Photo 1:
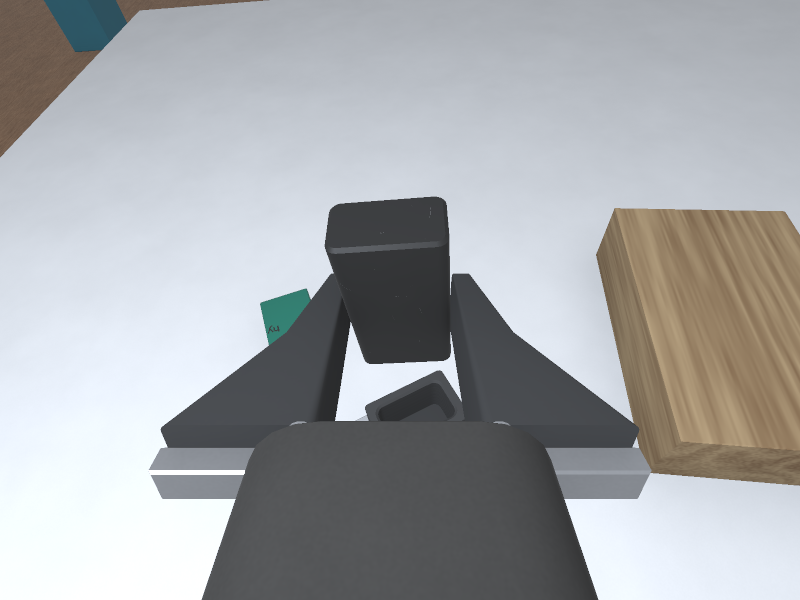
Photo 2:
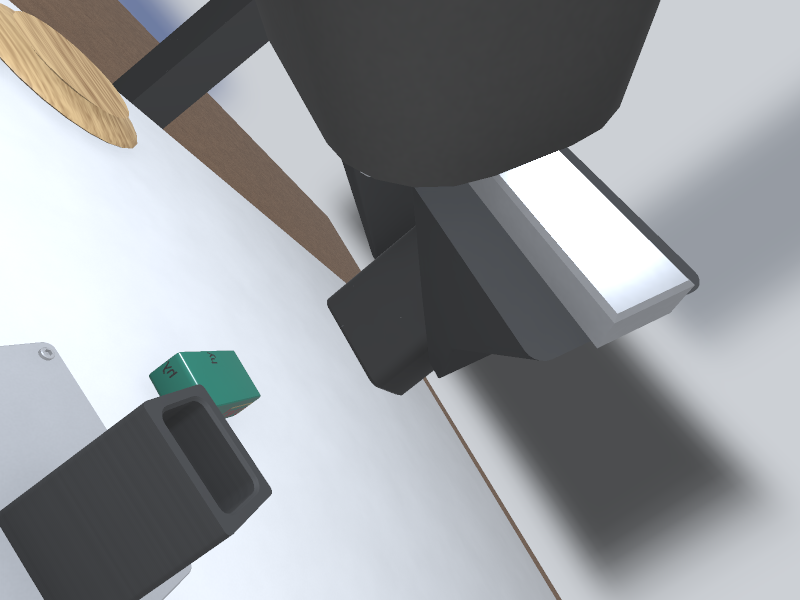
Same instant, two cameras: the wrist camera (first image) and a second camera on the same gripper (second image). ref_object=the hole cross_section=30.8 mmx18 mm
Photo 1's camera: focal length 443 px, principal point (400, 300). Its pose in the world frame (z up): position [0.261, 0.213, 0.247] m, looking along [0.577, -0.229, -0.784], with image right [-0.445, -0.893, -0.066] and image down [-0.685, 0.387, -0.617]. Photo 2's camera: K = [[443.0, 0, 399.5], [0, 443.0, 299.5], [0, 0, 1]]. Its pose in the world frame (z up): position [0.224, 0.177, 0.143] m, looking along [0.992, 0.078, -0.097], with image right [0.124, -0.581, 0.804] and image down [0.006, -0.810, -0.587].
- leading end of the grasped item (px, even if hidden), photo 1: (407, 342)
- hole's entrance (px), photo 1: (416, 411)
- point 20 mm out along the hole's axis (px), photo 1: (414, 389)
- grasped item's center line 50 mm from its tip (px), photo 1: (390, 246)
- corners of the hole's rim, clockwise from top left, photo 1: (375, 409), (437, 379), (458, 412), (393, 445)
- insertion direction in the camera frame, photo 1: [0.07, 0.62, 0.78]
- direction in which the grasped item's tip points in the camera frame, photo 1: [0.10, 0.58, 0.81]
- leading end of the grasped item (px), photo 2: (361, 348)
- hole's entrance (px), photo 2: (213, 451)
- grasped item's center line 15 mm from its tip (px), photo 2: (405, 313)
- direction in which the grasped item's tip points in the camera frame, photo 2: [-0.77, 0.63, 0.12]
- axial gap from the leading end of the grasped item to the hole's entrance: 48 mm
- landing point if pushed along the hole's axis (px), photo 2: (224, 448)
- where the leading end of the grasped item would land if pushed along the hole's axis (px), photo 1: (412, 401)
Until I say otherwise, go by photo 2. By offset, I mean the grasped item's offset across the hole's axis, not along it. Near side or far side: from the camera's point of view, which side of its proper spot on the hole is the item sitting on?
Far side
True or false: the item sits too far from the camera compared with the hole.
True
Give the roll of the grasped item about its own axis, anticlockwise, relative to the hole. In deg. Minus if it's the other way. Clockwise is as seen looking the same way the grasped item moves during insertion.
-26.7
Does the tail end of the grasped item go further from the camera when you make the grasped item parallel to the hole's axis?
yes
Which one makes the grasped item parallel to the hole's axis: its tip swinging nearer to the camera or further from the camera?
nearer
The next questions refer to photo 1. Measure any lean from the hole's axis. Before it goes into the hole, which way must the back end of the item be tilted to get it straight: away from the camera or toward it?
The back end must be tilted 2.7° away from the camera.
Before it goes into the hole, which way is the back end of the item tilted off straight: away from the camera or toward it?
The back end is tilted 2.7° toward the camera.
